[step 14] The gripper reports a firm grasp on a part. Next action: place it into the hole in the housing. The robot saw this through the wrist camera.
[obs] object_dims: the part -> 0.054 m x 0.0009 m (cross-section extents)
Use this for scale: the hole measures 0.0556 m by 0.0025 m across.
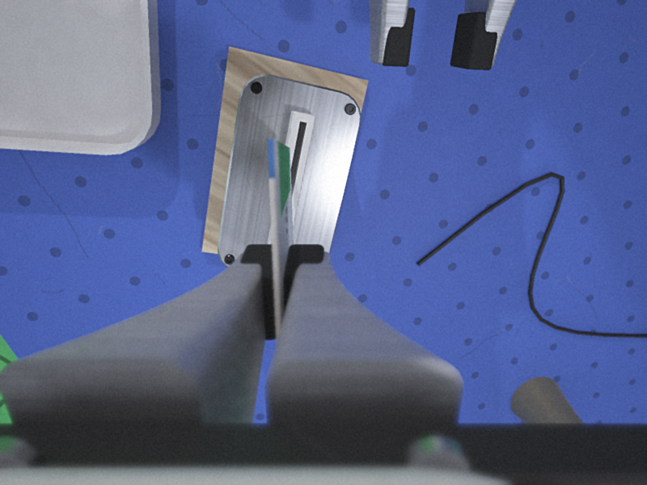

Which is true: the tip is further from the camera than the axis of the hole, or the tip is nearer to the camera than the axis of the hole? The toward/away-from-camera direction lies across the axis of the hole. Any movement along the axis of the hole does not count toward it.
Further
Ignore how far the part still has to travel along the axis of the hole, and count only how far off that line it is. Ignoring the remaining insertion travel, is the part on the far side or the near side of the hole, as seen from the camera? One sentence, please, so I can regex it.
It is on the far side.
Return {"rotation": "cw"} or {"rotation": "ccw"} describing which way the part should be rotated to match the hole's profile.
{"rotation": "cw"}
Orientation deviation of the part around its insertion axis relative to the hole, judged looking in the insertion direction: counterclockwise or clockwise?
counterclockwise
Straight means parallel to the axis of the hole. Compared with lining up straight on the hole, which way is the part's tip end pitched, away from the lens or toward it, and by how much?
Away from the lens, 10°
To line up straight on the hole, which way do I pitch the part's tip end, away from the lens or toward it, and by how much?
Toward the lens, 10°
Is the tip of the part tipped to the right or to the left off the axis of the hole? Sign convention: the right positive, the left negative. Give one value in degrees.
4
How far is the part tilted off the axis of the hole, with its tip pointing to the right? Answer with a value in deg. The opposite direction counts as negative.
4
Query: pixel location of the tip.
(291, 224)
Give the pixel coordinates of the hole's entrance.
(288, 197)
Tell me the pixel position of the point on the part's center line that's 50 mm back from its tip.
(286, 258)
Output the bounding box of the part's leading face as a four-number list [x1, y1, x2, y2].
[287, 152, 294, 292]
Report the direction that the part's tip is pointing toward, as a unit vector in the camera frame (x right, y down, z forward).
[-0.05, -0.20, 0.98]
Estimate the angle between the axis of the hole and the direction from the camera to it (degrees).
15°
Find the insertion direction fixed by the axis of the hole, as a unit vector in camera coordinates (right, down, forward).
[-0.15, -0.34, 0.93]
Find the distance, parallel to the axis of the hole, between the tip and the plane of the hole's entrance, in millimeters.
Unclear from nearly end-on: probably 0 to 14 mm. A look from the side would help.
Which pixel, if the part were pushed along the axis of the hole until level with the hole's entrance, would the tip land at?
(289, 218)
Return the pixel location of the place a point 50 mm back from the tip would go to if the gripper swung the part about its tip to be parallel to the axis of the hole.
(307, 286)
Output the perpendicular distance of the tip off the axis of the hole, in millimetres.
7.8 mm
